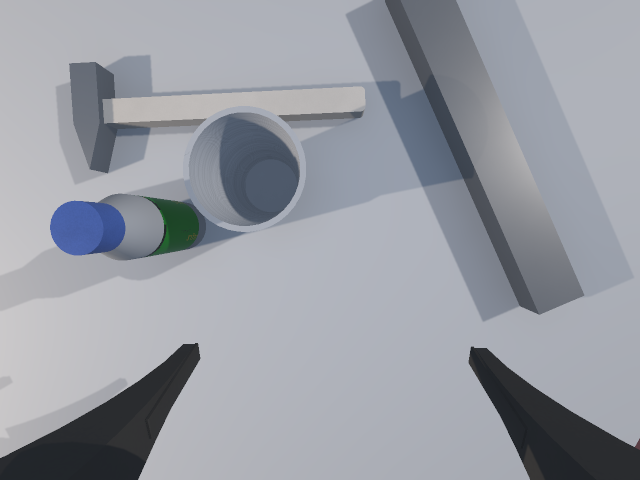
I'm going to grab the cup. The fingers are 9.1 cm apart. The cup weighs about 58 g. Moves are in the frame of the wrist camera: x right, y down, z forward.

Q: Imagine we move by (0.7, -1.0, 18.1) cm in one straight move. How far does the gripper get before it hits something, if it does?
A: About 17.0 cm
